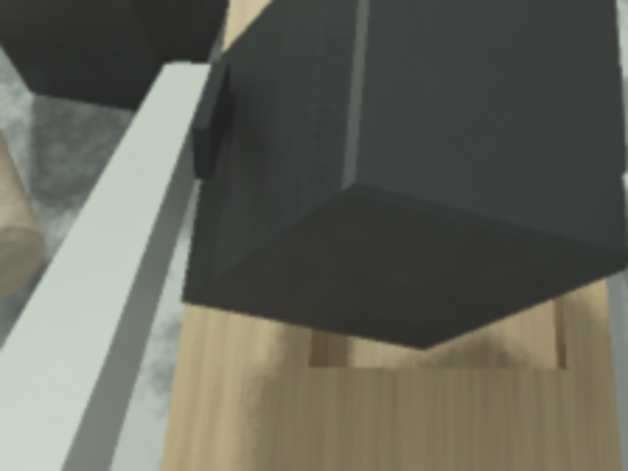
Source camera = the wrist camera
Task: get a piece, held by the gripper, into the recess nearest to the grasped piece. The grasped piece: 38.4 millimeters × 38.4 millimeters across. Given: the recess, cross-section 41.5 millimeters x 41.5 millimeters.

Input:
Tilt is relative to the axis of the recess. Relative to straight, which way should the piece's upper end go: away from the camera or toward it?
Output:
Its upper end should go away from the camera.
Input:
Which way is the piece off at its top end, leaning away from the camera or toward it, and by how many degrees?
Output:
Toward the camera, 11°
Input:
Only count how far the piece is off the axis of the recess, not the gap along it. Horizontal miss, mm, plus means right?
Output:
-17.8 mm
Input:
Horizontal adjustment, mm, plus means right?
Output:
17.8 mm
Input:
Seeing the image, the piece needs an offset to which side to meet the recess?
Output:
The right
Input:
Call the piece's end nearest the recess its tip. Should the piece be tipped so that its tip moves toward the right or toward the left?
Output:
Its tip should move toward the right.
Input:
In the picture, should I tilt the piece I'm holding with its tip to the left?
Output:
No
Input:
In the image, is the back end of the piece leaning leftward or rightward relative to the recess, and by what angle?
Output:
Rightward, 31°
